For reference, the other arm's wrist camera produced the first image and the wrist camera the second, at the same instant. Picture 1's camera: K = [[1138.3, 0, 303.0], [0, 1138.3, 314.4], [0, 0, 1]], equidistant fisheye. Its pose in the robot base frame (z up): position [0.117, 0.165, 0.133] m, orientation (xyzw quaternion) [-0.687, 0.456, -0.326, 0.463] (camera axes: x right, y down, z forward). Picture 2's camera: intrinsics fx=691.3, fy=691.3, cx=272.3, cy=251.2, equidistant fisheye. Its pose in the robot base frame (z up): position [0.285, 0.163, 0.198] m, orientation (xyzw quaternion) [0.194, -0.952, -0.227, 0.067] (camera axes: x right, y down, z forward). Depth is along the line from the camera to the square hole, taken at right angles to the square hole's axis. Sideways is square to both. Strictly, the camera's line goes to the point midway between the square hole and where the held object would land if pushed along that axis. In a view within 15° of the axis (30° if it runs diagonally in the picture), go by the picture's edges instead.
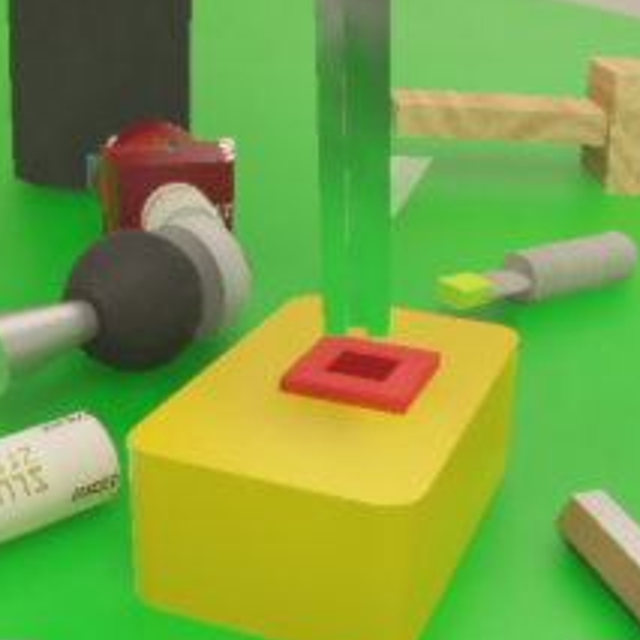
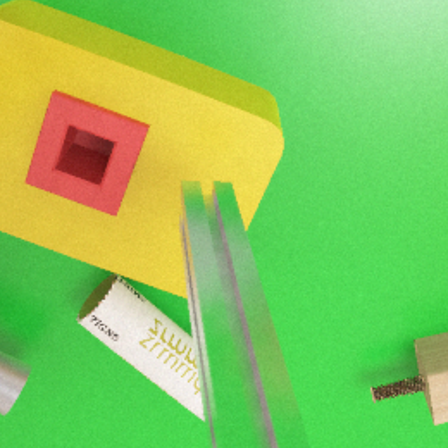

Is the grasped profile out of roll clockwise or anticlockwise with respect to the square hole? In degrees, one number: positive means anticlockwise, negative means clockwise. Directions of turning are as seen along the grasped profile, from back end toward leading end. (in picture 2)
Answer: 17
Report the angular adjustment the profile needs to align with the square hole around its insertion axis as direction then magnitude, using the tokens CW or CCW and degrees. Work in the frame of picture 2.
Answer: CW 17
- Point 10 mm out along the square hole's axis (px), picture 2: (74, 172)
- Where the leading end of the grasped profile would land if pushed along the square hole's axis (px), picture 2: (209, 169)
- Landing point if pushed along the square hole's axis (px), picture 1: (351, 434)
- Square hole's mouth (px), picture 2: (83, 156)
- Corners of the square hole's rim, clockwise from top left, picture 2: (68, 126), (114, 143), (99, 186), (54, 170)
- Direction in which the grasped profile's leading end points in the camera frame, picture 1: [0.03, 0.88, 0.48]
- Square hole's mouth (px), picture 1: (362, 363)
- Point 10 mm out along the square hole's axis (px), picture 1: (365, 312)
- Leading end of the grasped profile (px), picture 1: (357, 320)
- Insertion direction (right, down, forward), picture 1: [-0.03, 0.93, 0.36]
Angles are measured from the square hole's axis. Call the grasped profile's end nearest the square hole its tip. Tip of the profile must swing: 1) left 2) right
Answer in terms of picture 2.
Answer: 2
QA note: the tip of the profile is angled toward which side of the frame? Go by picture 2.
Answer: Left
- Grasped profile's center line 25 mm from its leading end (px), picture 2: (217, 269)
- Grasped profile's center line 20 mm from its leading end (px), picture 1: (356, 200)
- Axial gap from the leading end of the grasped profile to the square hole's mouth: 19.5 mm
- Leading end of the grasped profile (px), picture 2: (204, 203)
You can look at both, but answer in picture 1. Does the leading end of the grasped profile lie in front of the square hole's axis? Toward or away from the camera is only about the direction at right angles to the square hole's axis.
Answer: Yes
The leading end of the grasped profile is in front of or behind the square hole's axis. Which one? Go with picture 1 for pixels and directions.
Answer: In front
